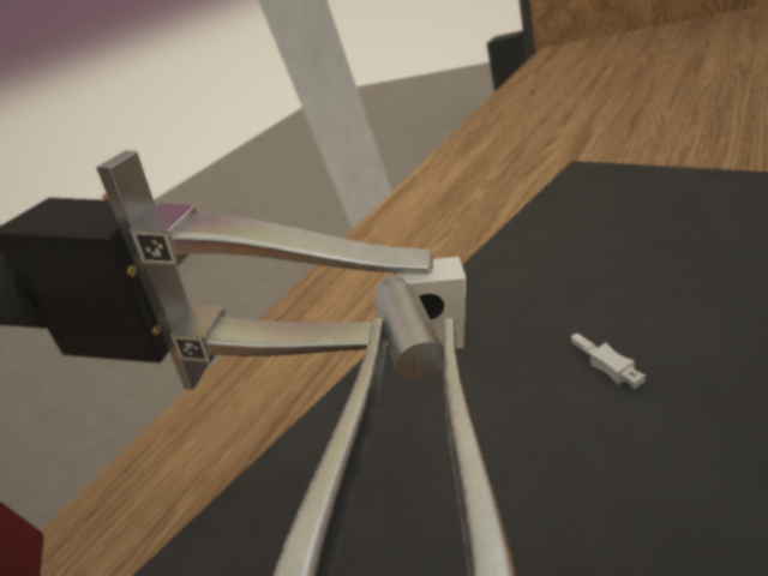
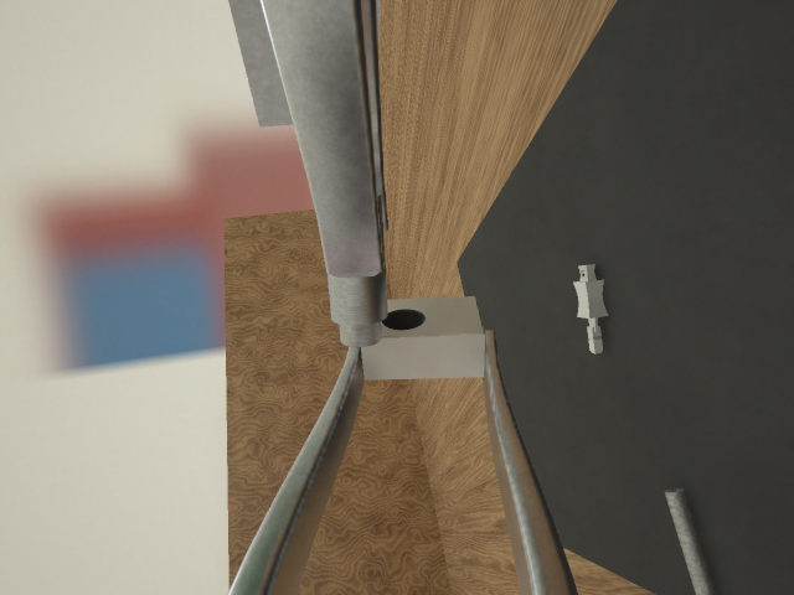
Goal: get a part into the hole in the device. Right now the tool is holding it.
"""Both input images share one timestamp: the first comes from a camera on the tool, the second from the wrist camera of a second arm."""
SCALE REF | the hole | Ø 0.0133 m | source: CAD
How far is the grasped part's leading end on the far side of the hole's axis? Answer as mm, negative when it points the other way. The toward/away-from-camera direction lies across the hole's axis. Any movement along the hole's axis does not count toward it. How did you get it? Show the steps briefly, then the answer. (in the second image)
The second image: tip at (361, 339), hole at (403, 319)
The first image: tip at (391, 288), hole at (427, 307)
Let g be the gap along the axis, d the offset away from the second image's camera, and s the offset to the right in the second image
s ≈ -13.7 mm
In the second image it looks -5.4 mm out along the axis: 0.88 g + 0.47 d + 0.02 s = -5.4
In the first image it looks -12.7 mm across the axis (right is positive): 1.0 d - 0.02 s = -12.7
Solving: g = 1.1 mm, d = -13.0 mm
Final answer: -13.0

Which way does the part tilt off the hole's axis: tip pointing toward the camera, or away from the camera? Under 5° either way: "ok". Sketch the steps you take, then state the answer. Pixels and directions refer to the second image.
If it were straight, the part would be seen about 60° from end-on
It's seen about 69° from end-on
Its tail end leans 69 - 60 = 9° away from the camera, so its tip points toward the camera
Final answer: toward

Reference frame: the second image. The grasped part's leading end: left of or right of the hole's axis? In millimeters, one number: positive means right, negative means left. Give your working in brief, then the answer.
Tip at (361, 339), hole at (403, 319)
Gap along the axis ≈ 1.2 mm
Pushed straight in, it lands at (361, 343)
Its miss has a component of 43.3 px left
Scale that way ≈ 3.17 px/mm
Offset = 43.3 / 3.17 = 13.7 mm
Final answer: -13.7
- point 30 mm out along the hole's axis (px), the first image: (437, 358)
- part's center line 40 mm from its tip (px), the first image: (418, 357)
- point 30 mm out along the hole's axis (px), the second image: (397, 231)
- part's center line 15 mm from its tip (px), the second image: (358, 291)
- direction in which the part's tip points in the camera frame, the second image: [0.05, 0.97, 0.26]
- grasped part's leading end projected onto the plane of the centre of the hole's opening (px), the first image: (391, 286)
